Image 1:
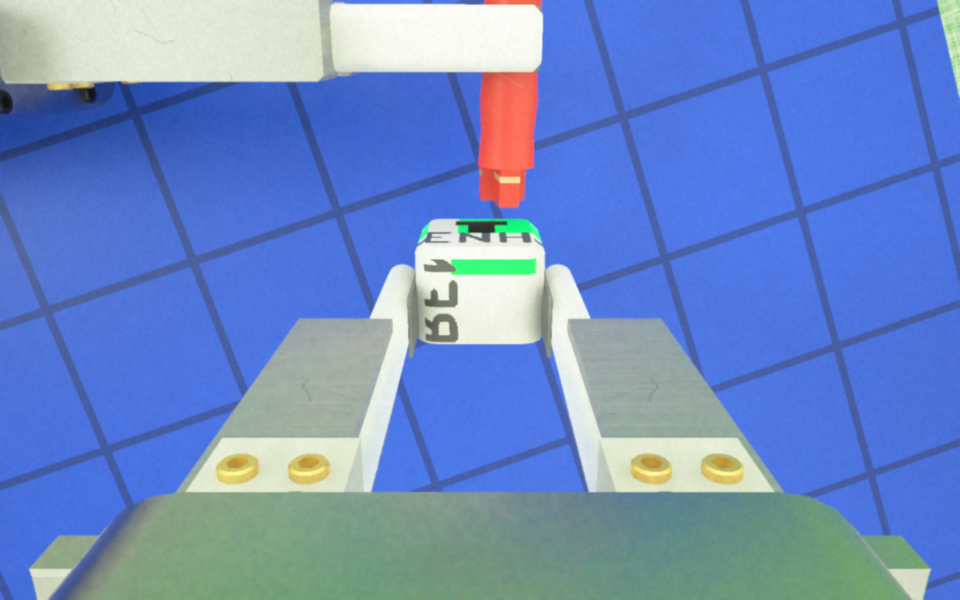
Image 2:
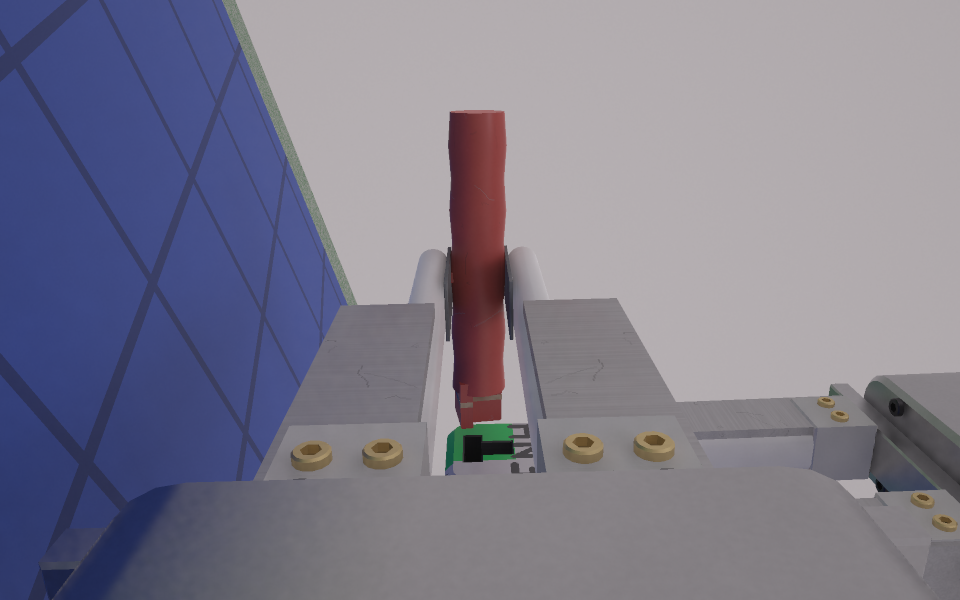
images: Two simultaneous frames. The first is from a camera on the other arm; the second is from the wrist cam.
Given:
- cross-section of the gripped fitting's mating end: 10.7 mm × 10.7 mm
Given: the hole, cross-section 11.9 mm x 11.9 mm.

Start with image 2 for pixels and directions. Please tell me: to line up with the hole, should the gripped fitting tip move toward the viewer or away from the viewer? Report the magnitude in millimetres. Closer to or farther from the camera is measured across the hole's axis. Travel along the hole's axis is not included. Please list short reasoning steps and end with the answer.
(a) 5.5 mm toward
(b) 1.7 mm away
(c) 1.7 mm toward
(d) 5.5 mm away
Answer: Image 2: tip at [478, 417], hole at [488, 447]
Image 1: tip at [504, 202], hole at [481, 226]
Let g be the gap along the axis, d the offset away from image 2's camera, and s the offset to the right in image 2
s ≈ -2.1 mm
In image 2 it looks 7.5 mm out along the axis: 0.85 g + 0.52 d = 7.5
In image 1 it looks 5.5 mm across the axis (right is positive): 1.0 d = 5.5
Solving: g = 5.5 mm, d = 5.5 mm
So: a
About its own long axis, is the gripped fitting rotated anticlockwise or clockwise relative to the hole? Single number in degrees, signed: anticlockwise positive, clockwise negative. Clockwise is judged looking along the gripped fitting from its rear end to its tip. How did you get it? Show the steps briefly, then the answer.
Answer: Across its tip, its midline runs from [459, 419] to [498, 416]
Matched to the hole, that would run from [458, 417] to [499, 417]
So it's rolled about 9° anticlockwise
So: 9
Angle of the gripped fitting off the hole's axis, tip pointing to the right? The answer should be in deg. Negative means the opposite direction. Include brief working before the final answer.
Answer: Tip at [478, 417]
50 mm back along its center line: [477, 223]
If it were straight, that would be at [473, 224]
The difference has a component of 4.4 px to the right
At about 4.35 px/mm, that's 4.4 / 4.35 = 1.0 mm
Its rear end leans asin(1.0 / 50) = 1° that way, so its tip points to the left
So: -1
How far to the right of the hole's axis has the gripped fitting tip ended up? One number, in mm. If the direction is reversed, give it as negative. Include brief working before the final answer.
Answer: Tip at [478, 417], hole at [488, 447]
Gap along the axis ≈ 5.4 mm
Pushed straight in, it lands at [479, 436]
Its miss has a component of 8.4 px to the left
Scale that way ≈ 3.97 px/mm
Offset = 8.4 / 3.97 = 2.1 mm
So: -2.1
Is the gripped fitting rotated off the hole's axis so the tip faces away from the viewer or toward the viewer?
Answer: Toward
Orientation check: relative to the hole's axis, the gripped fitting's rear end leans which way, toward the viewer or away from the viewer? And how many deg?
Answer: Away, 2 degrees
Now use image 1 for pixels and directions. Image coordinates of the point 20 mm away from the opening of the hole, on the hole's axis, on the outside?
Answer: [481, 141]
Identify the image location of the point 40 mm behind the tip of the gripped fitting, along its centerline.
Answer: [512, 23]
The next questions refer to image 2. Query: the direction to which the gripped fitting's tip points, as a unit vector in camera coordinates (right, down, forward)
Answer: [0.00, 0.95, 0.31]
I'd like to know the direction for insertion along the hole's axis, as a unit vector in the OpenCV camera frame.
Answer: [0.02, 0.94, 0.34]
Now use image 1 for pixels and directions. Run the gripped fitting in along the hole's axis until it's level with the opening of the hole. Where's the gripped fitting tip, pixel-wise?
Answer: [504, 224]
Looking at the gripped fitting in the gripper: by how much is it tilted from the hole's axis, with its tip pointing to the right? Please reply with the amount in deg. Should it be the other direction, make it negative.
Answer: -2
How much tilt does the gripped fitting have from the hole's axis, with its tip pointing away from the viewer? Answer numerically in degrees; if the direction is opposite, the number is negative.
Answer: 1
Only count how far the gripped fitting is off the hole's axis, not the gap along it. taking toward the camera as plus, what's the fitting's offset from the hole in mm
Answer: -2.2 mm
